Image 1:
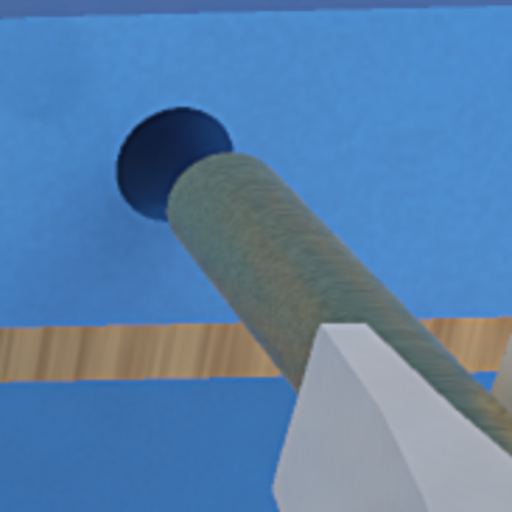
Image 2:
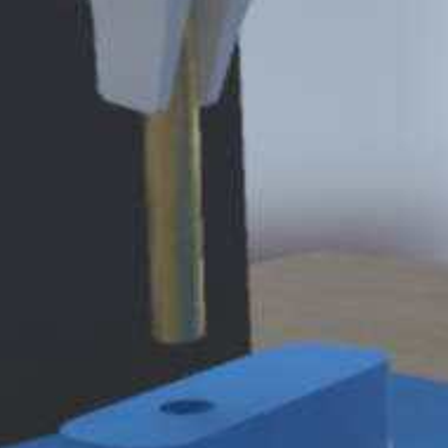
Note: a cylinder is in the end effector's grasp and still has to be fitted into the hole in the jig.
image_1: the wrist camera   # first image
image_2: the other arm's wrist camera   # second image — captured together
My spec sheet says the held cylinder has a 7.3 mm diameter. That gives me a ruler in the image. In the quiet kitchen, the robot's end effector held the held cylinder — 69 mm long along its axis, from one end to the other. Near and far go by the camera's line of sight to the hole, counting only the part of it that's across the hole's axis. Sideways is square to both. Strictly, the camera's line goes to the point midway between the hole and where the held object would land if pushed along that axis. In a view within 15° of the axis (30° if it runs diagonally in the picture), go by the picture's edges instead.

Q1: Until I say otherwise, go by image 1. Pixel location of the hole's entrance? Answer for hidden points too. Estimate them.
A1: (174,164)
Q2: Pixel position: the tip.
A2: (224,205)
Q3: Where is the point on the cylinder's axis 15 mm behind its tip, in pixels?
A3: (303,295)
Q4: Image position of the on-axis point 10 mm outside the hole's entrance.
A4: (235,201)
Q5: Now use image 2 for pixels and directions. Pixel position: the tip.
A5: (178,334)
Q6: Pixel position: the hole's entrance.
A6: (187,406)
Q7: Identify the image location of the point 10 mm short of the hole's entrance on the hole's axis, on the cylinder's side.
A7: (183,338)
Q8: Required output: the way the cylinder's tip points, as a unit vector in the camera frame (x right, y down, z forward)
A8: [0.07, 0.89, 0.45]
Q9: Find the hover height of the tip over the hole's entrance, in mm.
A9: 10.9 mm
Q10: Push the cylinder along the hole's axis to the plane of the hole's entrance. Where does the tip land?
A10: (182,408)
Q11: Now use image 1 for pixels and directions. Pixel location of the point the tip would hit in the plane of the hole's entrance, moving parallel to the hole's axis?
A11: (159,165)
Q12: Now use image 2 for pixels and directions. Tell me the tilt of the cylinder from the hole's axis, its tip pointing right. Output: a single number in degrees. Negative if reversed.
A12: -1
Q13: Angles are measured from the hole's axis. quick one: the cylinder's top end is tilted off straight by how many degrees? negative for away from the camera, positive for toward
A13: +8°
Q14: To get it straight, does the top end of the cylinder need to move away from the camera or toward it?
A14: Away
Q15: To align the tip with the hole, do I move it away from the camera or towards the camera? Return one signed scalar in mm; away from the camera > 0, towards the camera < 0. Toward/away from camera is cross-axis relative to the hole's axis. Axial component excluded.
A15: 0.8
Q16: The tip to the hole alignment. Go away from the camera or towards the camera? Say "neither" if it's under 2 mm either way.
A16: neither
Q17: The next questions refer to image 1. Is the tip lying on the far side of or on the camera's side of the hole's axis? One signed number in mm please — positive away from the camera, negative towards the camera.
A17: -0.9
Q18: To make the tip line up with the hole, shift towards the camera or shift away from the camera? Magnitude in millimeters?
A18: Away, 0.9 mm
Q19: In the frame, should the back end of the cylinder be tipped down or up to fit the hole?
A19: up
